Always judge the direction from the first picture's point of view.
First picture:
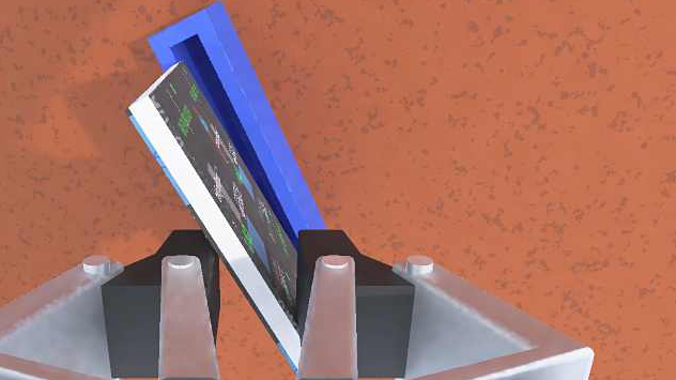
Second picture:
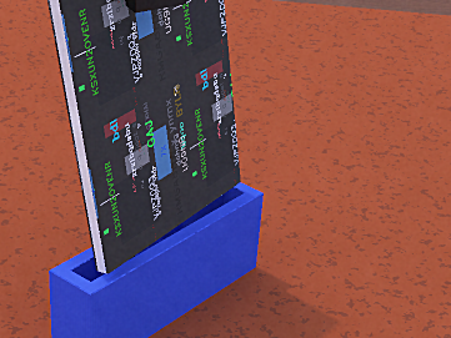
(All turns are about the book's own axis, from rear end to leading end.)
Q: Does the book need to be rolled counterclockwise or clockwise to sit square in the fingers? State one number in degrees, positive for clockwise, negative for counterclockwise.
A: +29.8

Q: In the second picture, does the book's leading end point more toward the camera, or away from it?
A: away
